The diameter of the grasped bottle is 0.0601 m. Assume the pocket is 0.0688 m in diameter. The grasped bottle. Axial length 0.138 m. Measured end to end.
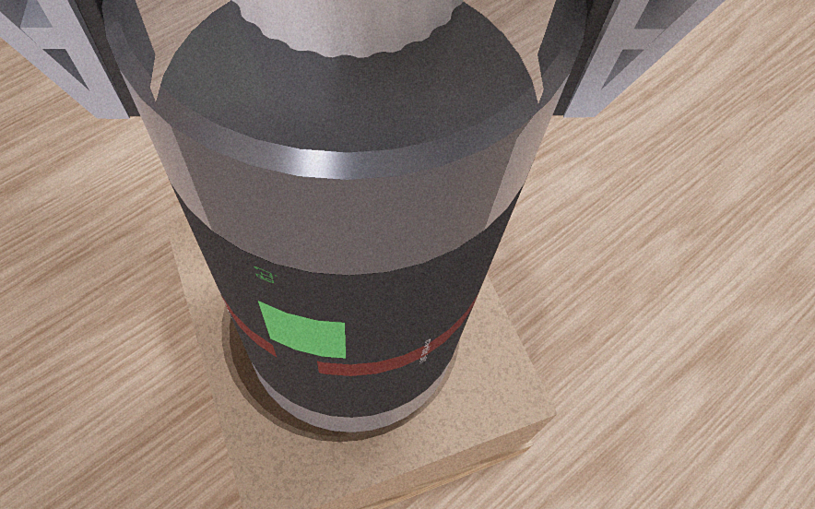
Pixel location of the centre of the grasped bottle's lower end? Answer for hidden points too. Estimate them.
(351, 331)

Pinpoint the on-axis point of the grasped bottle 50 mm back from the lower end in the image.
(350, 252)

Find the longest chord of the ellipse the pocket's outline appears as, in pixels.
225 px

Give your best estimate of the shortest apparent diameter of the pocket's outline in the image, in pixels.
207 px

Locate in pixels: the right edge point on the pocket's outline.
(453, 318)

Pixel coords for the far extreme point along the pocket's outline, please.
(339, 225)

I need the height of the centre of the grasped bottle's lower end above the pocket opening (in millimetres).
4.9 mm

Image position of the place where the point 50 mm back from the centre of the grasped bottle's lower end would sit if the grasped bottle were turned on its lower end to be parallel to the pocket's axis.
(350, 249)

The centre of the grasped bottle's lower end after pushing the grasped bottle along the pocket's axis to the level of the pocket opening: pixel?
(351, 337)

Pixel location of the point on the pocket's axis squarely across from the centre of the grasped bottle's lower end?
(341, 315)

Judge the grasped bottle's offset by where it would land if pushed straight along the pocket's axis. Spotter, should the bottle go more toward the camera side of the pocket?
No

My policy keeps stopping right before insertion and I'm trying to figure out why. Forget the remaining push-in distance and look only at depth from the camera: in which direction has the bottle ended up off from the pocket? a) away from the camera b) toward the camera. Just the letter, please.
b

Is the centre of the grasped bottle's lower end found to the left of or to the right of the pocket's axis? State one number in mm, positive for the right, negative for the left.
+2.9

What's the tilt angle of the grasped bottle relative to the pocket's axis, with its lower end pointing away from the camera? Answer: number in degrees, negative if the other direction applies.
+1

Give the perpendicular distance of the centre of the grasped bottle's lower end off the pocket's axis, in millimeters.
6.0 mm
